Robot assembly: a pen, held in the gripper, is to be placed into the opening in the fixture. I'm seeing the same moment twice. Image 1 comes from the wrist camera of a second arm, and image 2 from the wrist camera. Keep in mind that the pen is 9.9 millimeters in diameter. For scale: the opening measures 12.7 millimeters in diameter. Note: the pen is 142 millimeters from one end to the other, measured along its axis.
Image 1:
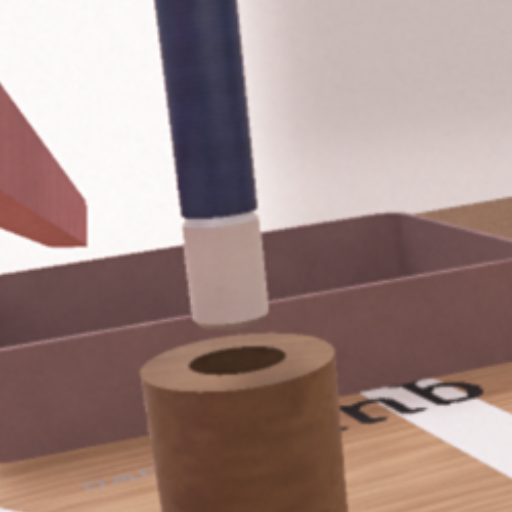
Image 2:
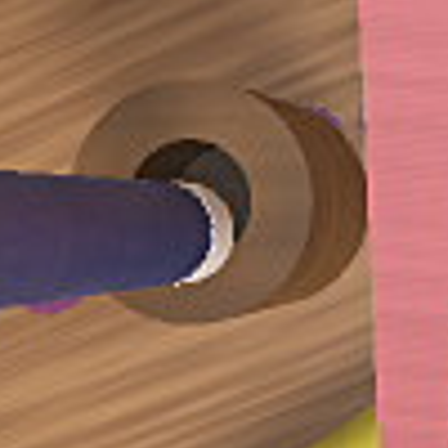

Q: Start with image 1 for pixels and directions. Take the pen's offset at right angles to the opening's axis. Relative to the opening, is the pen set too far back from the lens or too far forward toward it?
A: Too far back from the lens, 3 mm.
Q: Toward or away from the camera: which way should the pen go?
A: Toward the camera
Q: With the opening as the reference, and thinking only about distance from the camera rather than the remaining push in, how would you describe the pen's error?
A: Further from the camera than the target
